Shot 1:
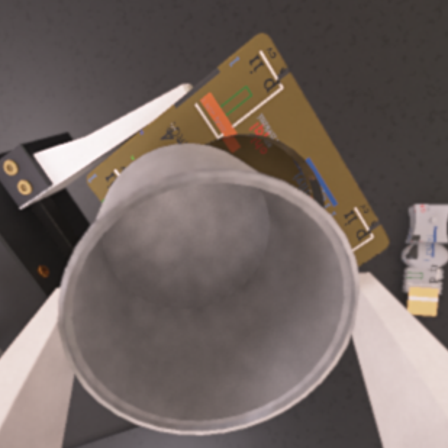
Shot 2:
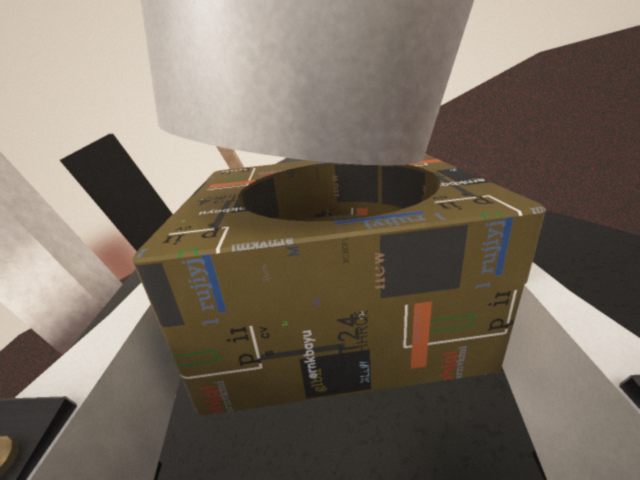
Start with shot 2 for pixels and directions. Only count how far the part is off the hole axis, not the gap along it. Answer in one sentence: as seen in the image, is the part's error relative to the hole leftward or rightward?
Its error is leftward.
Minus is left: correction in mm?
8.4 mm
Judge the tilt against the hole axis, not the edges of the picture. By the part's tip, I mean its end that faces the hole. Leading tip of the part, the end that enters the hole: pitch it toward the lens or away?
Away
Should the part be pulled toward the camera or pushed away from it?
pushed
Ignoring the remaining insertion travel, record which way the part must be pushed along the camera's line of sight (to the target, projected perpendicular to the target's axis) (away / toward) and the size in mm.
Away, 16.2 mm
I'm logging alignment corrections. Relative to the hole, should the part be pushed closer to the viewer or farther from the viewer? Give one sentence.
It should be pushed farther from the viewer.
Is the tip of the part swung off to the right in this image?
No.
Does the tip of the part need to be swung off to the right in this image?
Yes.
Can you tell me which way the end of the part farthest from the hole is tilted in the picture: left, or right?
Right
